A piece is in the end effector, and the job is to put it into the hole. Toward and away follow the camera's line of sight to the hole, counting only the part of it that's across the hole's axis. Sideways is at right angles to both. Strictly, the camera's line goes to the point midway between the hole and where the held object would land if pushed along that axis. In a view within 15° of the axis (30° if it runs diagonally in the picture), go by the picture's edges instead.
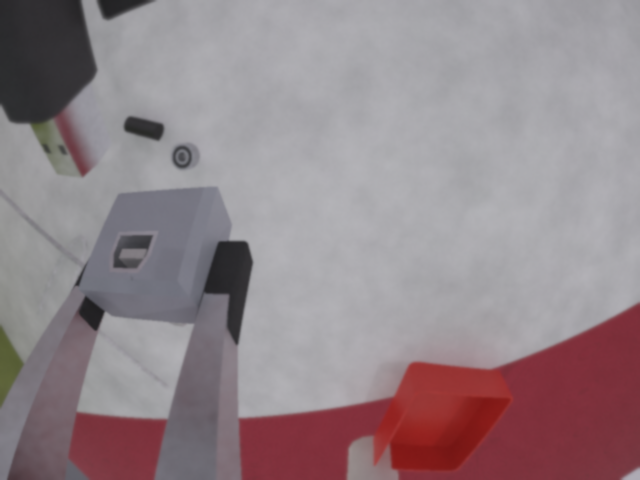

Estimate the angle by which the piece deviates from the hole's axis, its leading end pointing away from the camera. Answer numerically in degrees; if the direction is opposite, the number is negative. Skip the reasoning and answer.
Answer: 10.0
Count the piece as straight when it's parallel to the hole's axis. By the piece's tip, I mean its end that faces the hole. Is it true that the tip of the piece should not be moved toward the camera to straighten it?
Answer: No
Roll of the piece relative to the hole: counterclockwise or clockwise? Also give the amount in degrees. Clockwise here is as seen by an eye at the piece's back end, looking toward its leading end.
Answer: clockwise, 5.7 degrees
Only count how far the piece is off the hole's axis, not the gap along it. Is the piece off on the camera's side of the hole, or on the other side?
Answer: the camera's side
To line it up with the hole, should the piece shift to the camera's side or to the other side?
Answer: the other side
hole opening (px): (130, 251)
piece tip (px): (81, 159)
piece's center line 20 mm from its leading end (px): (34, 43)
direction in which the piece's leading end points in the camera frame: [-0.15, 0.53, 0.83]
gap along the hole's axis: 23.0 mm
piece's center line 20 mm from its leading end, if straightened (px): (23, 45)
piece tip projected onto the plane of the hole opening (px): (141, 246)
